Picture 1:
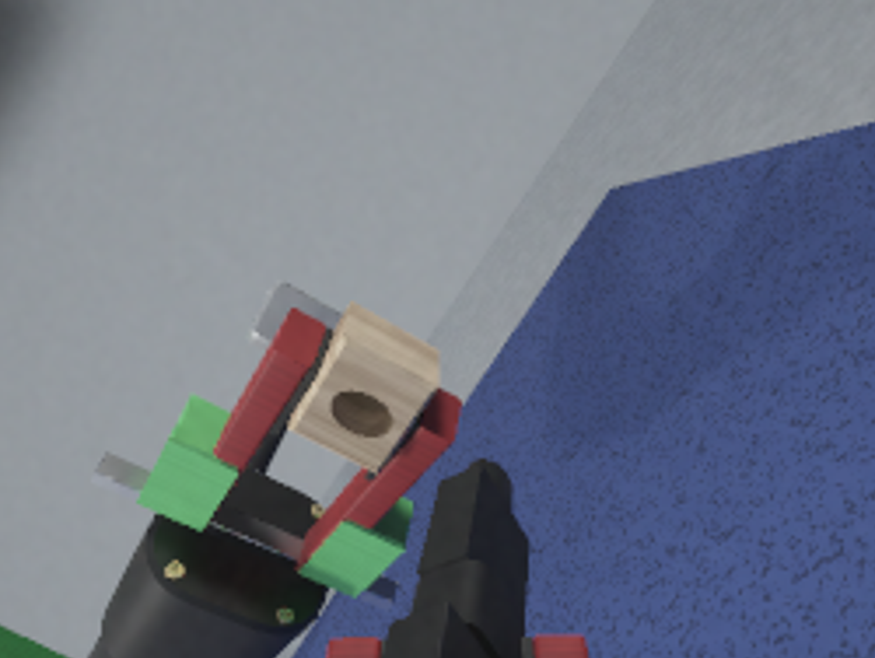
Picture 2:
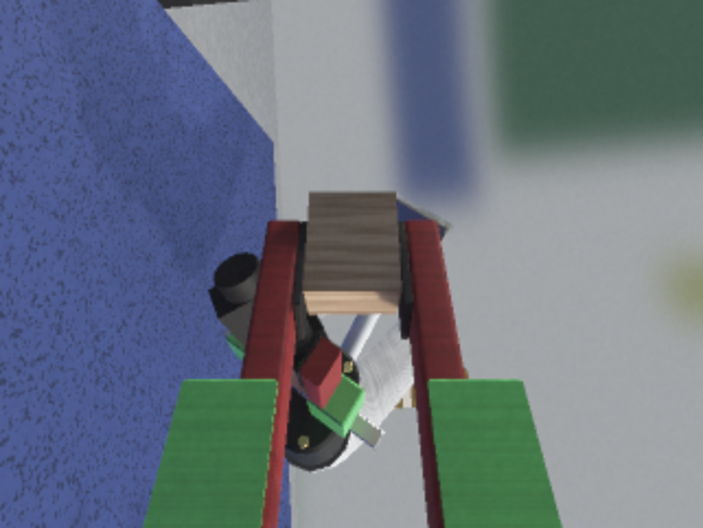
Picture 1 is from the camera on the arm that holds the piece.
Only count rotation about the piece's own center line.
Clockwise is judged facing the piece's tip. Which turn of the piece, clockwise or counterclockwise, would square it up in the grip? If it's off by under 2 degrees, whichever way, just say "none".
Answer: Counterclockwise
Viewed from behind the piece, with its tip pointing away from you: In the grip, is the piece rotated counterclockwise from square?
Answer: Yes
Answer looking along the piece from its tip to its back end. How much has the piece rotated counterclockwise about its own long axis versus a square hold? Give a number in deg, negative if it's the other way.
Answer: -29
